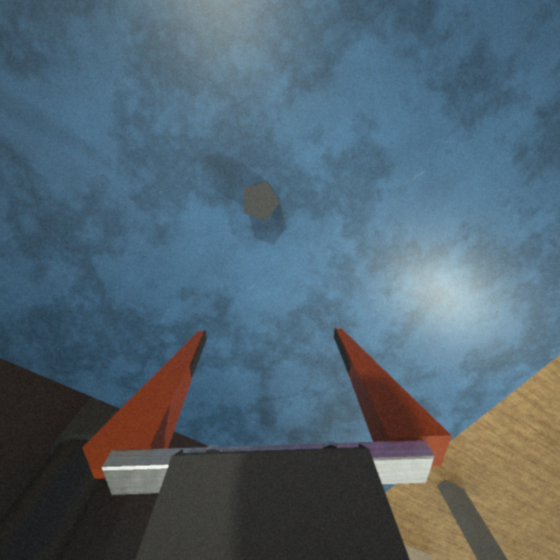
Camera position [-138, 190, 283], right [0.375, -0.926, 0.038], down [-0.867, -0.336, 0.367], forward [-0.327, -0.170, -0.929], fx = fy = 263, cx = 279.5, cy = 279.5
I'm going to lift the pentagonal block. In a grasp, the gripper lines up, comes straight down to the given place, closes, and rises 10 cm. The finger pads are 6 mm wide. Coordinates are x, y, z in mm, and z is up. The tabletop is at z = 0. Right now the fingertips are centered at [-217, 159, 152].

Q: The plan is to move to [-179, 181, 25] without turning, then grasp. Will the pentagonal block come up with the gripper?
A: No

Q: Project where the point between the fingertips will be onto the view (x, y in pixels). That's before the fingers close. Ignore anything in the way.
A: [262, 222]

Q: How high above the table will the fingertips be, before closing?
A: 25 mm

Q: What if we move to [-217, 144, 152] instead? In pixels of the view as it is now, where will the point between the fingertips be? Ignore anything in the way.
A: [293, 340]

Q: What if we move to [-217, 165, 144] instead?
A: [261, 322]
